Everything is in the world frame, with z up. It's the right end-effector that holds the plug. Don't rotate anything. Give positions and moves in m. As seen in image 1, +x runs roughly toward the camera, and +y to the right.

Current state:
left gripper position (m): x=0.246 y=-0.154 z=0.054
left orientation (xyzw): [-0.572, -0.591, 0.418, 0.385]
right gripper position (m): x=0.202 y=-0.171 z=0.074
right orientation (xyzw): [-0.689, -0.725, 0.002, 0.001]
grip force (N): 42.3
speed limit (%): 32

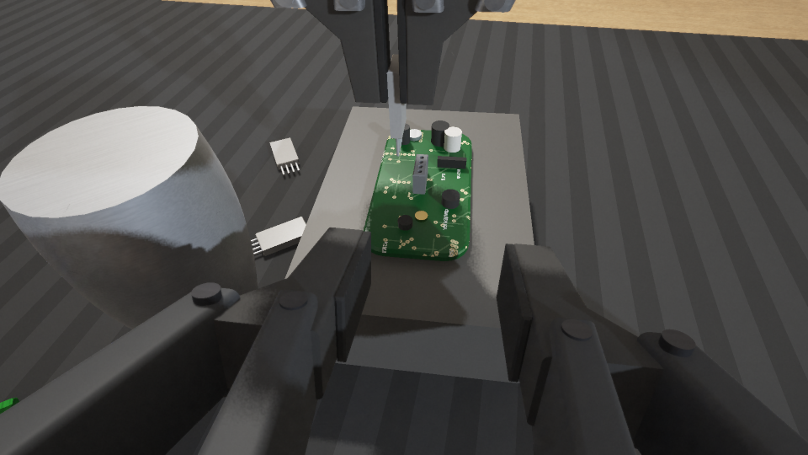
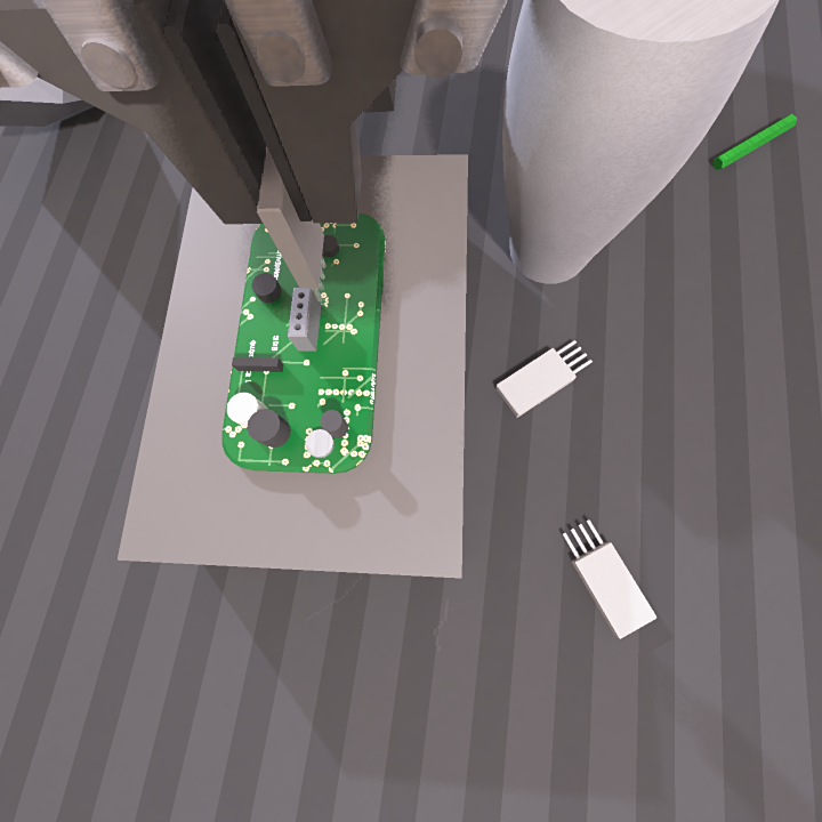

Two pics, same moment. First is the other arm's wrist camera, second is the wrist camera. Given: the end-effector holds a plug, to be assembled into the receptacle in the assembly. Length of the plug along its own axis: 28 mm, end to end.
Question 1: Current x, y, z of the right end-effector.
x=0.202 y=-0.171 z=0.074
